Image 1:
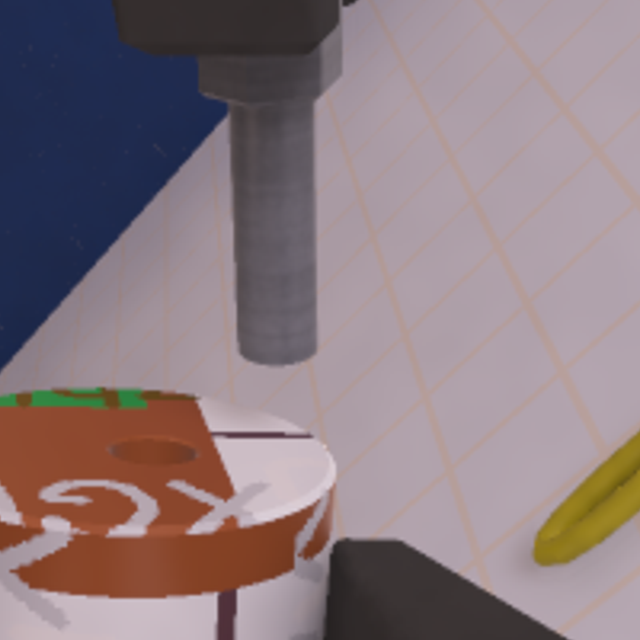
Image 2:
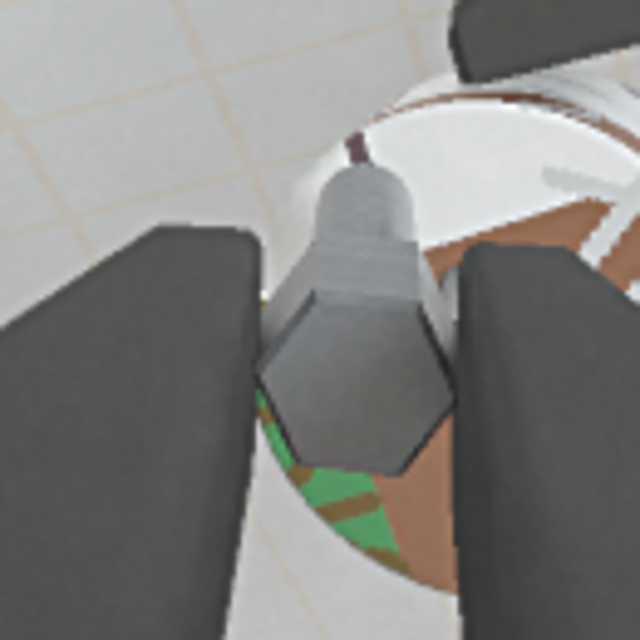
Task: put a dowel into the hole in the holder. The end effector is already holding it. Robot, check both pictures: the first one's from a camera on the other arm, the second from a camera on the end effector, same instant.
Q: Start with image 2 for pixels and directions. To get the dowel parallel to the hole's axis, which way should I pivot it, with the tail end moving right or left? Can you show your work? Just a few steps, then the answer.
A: Leading end at [365, 211]
30 mm back along its center line: [358, 352]
If it were straight, that would be at [245, 326]
The difference has a component of 110.6 px right
At about 17.04 px/mm, that's 110.6 / 17.04 = 6.5 mm
Its tail end leans asin(6.5 / 30) = 13° that way, so its leading end points left
So: left
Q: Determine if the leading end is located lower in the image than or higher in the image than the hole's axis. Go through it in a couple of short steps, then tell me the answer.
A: Leading end at [365, 211], hole at [478, 312]
Gap along the axis ≈ 8.6 mm
Pushed straight in, it lands at [391, 186]
Its miss has a component of 120.0 px up in the image
Scale that way ≈ 13.23 px/mm
Offset = 120.0 / 13.23 = 9.1 mm
So: higher
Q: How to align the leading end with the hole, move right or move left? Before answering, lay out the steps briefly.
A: Leading end at [365, 211], hole at [478, 312]
Gap along the axis ≈ 8.6 mm
Pushed straight in, it lands at [391, 186]
Its miss has a component of 88.8 px left
Scale that way ≈ 13.3 px/mm
Offset = 88.8 / 13.3 = 6.7 mm
So: right
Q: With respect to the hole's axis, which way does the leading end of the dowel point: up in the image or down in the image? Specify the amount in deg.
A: 2 deg up
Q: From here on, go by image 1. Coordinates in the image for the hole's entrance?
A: [153, 449]
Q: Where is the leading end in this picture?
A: [277, 348]
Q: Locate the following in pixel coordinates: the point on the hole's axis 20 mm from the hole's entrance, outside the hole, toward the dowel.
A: [162, 223]
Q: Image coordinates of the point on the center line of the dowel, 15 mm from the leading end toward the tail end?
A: [273, 186]
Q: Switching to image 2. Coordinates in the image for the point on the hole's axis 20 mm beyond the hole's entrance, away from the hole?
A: [424, 393]
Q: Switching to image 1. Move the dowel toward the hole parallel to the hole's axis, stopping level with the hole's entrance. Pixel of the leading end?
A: [271, 440]
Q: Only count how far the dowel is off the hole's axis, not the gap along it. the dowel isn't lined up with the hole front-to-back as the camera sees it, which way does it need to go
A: forward, toward the camera
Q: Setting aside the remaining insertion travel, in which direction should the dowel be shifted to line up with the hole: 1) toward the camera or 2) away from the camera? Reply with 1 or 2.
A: 1
